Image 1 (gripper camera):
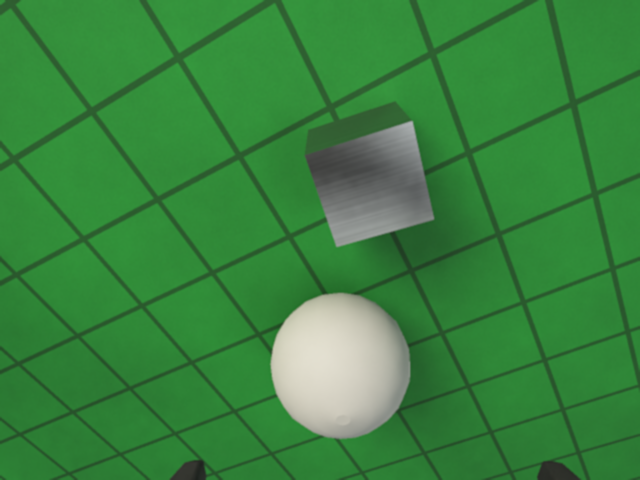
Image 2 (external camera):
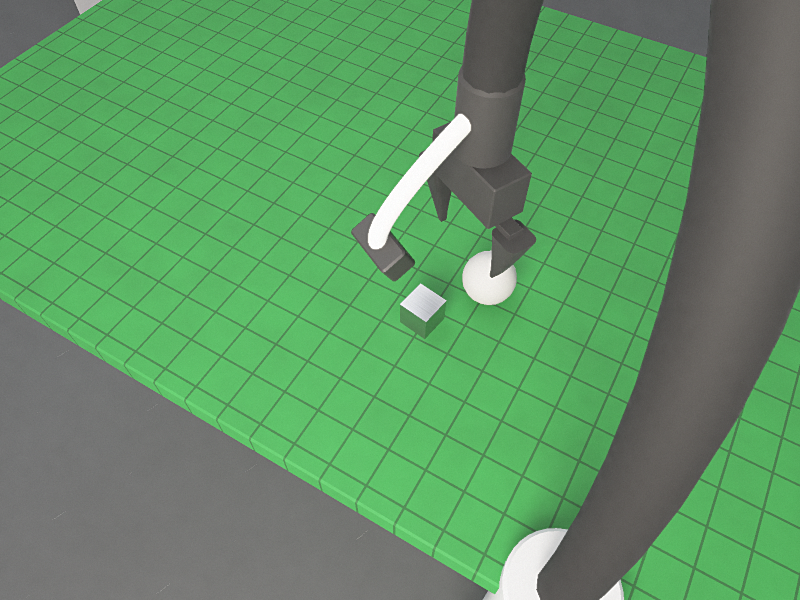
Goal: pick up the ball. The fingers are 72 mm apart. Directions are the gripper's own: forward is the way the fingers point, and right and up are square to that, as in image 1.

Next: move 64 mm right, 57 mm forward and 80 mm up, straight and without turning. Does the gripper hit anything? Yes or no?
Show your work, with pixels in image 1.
Path of the gripper's tip: (371, 469) to (624, 46)
Height above the table: 91 mm to 33 mm
Nothing is in the way.
Answer: No

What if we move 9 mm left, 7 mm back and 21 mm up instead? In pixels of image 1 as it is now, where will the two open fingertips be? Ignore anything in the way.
(132, 429) and (535, 430)

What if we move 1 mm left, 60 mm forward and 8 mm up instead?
(243, 283) and (460, 283)
